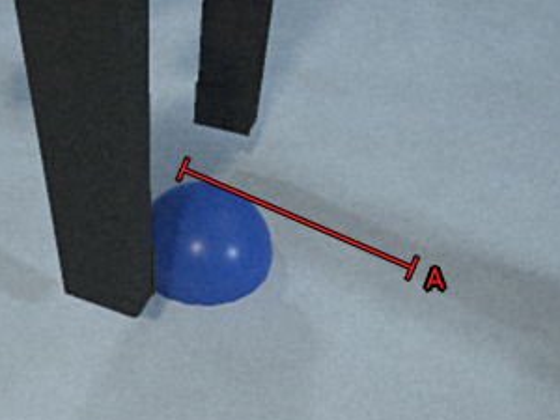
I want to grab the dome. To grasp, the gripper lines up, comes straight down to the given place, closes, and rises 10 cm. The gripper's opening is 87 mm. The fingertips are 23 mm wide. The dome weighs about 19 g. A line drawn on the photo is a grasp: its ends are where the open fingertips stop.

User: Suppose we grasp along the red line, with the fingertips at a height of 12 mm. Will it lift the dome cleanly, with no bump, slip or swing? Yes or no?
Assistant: No
